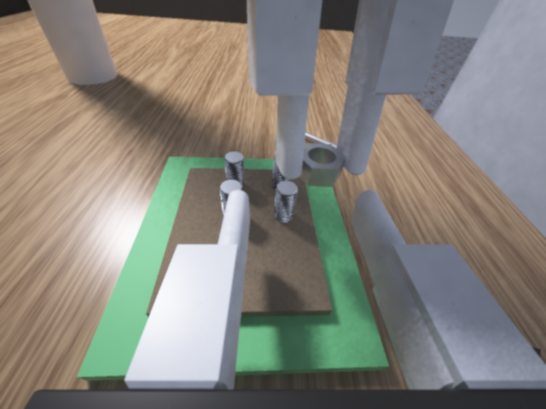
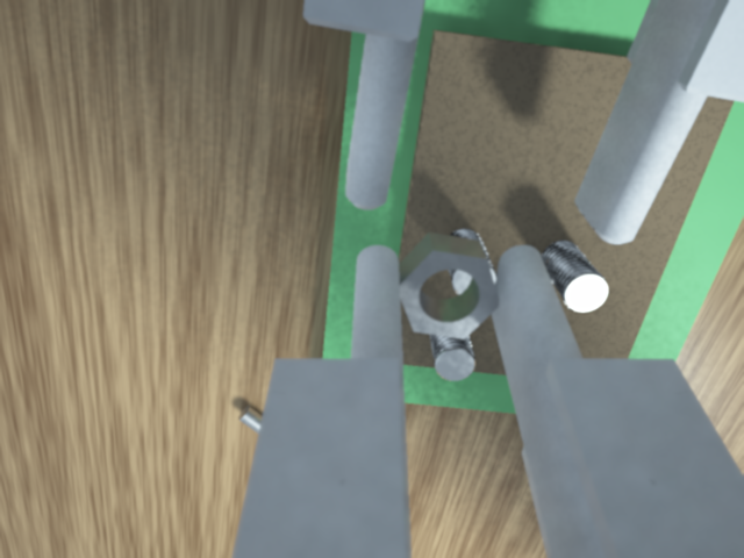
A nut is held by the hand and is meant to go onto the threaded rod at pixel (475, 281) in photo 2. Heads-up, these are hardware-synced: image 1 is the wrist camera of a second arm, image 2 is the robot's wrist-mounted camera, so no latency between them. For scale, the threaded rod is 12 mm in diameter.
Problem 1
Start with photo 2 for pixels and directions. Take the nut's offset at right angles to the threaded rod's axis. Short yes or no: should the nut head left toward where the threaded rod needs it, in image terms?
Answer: No

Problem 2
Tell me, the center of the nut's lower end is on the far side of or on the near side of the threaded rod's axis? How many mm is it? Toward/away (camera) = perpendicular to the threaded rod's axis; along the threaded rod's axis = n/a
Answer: Near side, 13.1 mm

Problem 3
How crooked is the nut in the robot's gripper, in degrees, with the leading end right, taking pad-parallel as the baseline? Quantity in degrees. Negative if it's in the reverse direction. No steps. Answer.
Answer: 0
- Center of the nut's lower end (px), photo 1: [317, 173]
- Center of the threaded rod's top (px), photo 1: [287, 187]
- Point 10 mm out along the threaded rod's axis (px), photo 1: [289, 172]
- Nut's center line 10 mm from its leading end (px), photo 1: [321, 155]
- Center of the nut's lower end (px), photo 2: [443, 274]
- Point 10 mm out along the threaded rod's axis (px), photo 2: [481, 299]
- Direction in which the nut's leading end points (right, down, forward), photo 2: [0.00, -0.45, 0.89]
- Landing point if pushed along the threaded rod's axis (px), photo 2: [436, 245]
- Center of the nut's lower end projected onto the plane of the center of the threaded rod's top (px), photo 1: [311, 198]
